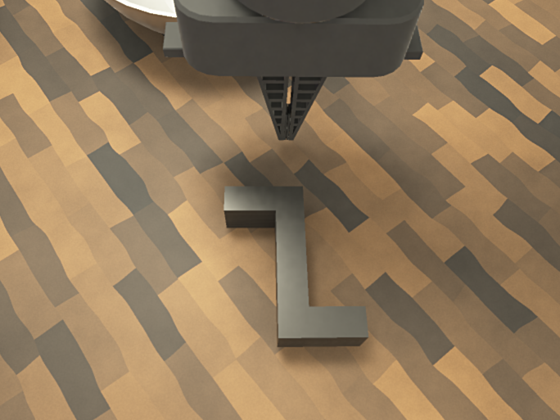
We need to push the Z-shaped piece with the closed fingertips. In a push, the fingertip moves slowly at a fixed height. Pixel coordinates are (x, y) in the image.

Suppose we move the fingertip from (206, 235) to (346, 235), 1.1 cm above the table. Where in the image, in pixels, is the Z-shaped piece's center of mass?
(290, 263)

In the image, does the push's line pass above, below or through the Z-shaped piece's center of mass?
Above it

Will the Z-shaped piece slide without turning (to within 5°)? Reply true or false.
false
